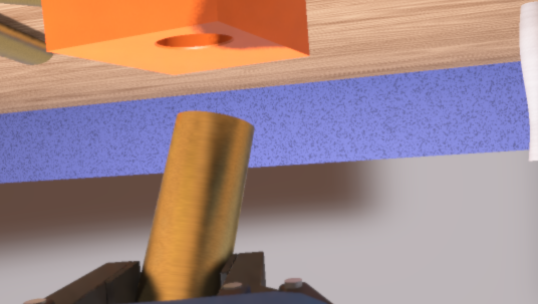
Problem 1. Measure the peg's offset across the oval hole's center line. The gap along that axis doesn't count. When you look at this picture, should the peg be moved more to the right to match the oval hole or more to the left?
left
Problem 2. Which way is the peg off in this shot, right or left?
It's off to the right.
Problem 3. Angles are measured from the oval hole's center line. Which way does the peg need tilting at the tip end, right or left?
Left
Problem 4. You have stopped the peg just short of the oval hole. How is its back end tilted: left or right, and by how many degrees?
Left, 14.5°
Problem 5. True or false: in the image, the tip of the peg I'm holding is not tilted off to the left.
True
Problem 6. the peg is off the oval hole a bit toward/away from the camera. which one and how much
toward, 13.0 mm
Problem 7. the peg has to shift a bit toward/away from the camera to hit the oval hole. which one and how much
away, 13.0 mm
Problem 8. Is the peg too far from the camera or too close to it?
Too close to the camera, by 13.0 mm.
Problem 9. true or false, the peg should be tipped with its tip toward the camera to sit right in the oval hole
true
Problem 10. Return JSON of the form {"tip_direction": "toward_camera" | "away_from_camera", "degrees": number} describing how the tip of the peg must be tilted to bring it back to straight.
{"tip_direction": "toward_camera", "degrees": 18.8}
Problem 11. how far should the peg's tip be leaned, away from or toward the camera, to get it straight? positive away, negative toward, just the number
-18.8°
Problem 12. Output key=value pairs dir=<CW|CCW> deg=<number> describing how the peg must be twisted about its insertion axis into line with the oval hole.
dir=CCW deg=27.1
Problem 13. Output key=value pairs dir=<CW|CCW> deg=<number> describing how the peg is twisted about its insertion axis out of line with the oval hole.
dir=CW deg=27.1
